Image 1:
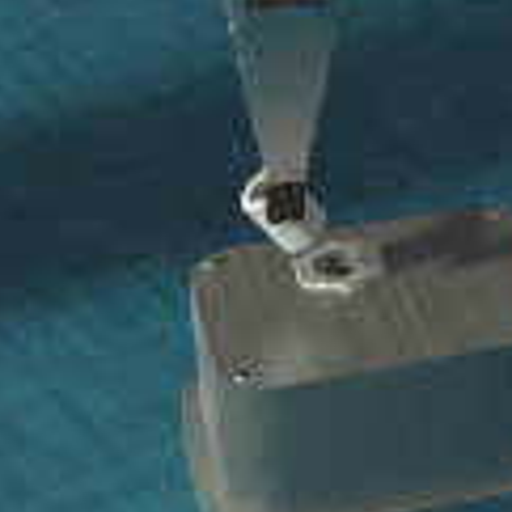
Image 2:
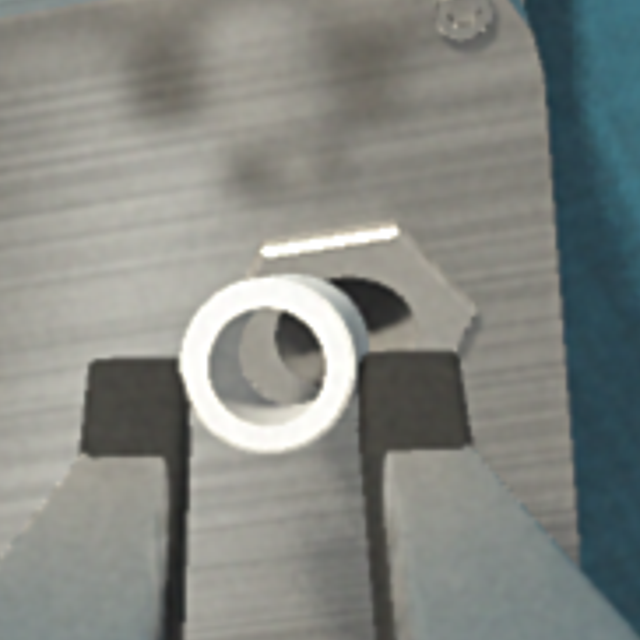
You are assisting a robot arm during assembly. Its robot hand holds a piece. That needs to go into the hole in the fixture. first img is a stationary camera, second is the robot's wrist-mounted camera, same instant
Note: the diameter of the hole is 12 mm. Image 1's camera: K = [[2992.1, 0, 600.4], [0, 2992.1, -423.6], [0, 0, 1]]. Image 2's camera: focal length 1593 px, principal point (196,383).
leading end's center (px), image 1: (304,230)
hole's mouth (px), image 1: (339,263)
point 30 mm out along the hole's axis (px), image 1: (330,141)
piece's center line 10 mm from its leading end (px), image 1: (276,201)
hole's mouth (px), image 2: (345,335)
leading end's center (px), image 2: (292,352)
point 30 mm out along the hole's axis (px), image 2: (368,591)
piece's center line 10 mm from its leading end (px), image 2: (275,361)
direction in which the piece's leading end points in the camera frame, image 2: [0.17, -0.08, 0.98]
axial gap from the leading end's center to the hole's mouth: 11.6 mm
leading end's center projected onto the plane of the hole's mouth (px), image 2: (288,267)
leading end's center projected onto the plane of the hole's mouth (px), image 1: (308,277)

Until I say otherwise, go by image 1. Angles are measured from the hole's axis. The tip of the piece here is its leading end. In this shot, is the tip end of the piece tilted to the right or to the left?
It's tilted to the right.

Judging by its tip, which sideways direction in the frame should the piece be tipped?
Left

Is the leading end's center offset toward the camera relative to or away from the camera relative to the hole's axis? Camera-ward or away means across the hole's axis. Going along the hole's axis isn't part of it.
toward

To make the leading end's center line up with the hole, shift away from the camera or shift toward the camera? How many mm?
away, 4.7 mm

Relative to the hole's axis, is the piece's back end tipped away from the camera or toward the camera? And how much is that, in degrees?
toward, 8 degrees

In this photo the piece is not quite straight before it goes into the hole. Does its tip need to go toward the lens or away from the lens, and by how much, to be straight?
Toward the lens, 8°

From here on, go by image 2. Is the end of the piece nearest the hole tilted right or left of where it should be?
right

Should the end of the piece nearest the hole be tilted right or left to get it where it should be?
left
